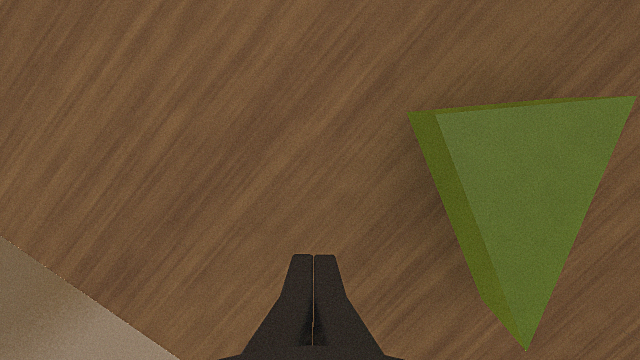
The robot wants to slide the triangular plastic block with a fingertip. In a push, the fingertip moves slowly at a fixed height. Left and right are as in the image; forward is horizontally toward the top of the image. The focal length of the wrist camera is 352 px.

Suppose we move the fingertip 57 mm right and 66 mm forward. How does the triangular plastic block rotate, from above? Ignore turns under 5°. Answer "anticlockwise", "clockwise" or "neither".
clockwise

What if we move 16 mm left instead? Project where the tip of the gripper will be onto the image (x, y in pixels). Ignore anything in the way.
(273, 280)

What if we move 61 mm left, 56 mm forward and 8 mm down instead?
(153, 136)
